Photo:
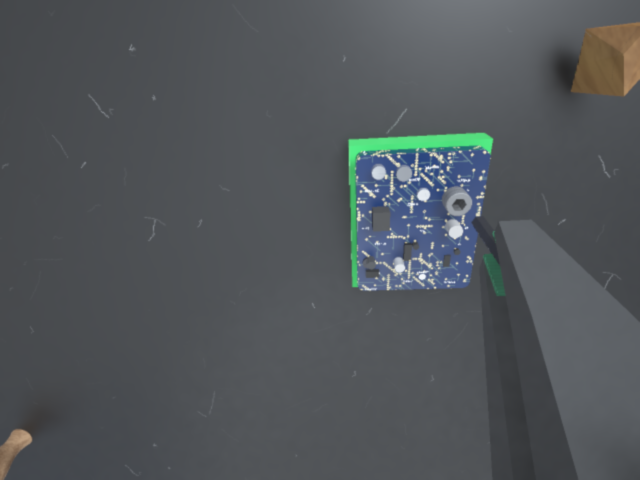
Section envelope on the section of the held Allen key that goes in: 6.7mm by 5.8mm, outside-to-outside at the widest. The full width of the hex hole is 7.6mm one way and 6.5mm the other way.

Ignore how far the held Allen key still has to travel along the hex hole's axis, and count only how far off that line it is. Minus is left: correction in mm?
-3 mm
